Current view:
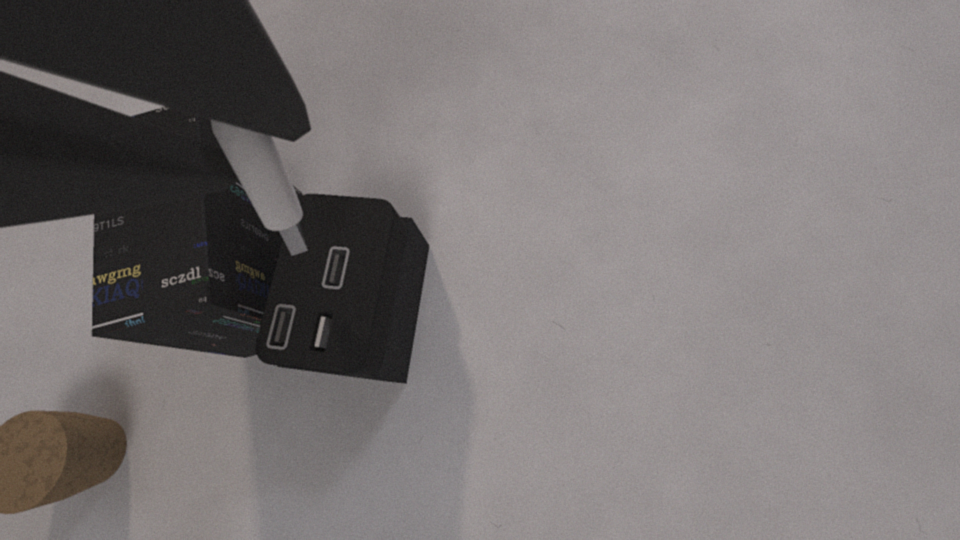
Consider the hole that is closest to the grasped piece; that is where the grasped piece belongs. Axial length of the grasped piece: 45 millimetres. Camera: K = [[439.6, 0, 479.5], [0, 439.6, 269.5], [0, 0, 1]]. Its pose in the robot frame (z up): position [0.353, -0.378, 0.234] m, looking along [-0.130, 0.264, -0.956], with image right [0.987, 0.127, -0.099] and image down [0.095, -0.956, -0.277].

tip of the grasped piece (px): [295, 239]
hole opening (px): [335, 267]
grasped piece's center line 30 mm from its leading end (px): [253, 151]
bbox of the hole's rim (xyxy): [324, 248, 347, 286]
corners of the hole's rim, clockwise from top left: [332, 248], [347, 250], [339, 286], [324, 285]
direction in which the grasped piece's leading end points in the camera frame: [0.00, 0.63, 0.78]
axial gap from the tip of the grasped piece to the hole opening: 22.3 mm
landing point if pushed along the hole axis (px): [328, 262]
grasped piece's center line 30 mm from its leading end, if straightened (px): [227, 192]
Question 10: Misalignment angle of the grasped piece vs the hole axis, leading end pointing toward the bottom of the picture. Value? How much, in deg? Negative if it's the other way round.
23
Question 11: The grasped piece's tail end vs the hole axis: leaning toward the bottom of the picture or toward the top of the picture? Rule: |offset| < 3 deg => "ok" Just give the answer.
up
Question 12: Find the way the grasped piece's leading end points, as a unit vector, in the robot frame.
[-0.04, -0.39, -0.92]
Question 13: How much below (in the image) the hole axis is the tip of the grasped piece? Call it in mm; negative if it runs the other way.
-1.9
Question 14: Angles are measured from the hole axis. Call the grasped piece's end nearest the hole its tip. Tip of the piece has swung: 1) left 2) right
1
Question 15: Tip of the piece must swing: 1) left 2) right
2
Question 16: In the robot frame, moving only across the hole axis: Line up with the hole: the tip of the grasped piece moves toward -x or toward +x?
+x
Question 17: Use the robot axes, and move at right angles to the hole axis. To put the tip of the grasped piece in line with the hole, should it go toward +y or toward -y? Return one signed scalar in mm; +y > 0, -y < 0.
-1.6
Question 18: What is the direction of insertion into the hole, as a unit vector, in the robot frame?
[0.00, 0.00, -1.00]
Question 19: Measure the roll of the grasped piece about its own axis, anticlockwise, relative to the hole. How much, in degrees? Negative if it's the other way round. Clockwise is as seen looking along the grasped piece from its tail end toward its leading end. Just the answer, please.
35
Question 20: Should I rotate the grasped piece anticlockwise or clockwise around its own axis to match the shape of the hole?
clockwise
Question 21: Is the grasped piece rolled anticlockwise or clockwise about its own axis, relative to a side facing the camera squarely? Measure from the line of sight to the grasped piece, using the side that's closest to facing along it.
clockwise
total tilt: 23 deg
